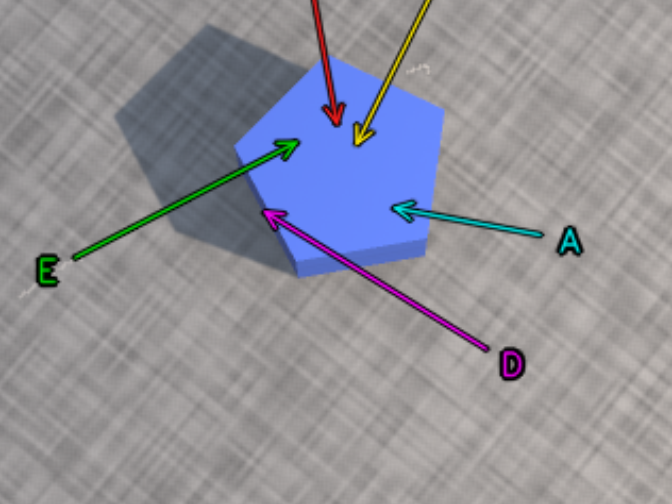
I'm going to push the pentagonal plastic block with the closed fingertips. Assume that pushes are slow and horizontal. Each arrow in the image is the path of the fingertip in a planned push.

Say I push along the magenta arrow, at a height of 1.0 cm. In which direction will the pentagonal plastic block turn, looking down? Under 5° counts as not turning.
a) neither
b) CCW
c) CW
c
